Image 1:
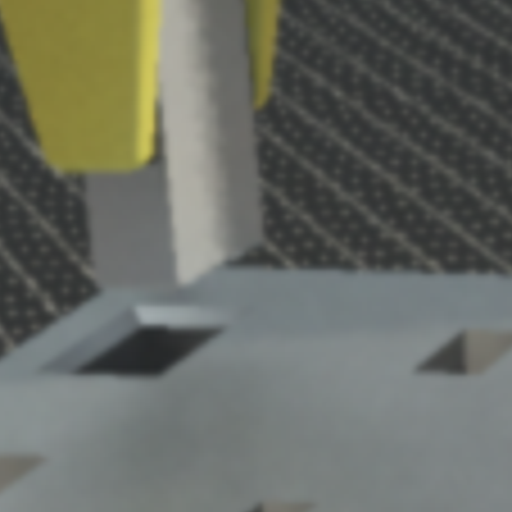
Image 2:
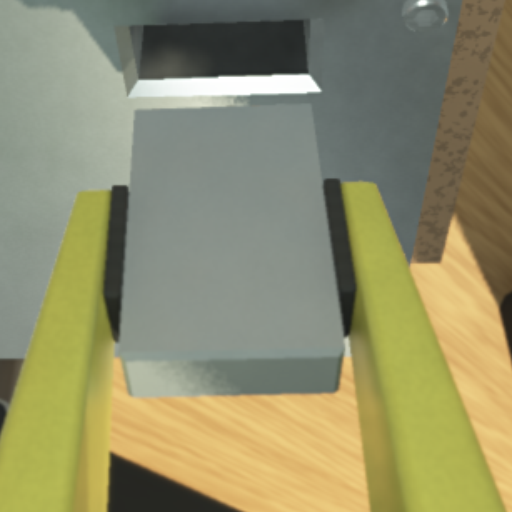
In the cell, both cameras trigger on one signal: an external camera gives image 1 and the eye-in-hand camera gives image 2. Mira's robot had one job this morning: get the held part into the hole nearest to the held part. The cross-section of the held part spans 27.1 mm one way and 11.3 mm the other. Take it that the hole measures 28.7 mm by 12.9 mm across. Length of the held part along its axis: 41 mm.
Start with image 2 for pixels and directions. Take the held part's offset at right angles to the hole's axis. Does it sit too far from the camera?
Yes.
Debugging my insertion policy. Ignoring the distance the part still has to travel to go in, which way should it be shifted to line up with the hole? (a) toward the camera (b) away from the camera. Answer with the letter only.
a
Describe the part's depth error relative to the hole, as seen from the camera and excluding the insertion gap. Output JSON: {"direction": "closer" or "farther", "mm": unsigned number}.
{"direction": "farther", "mm": 5.7}
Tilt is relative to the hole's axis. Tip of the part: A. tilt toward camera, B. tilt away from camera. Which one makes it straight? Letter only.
A
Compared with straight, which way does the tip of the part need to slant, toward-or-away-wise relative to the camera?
Toward the camera
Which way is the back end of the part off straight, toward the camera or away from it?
Toward the camera, by 2°.
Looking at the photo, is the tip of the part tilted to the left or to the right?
To the left.
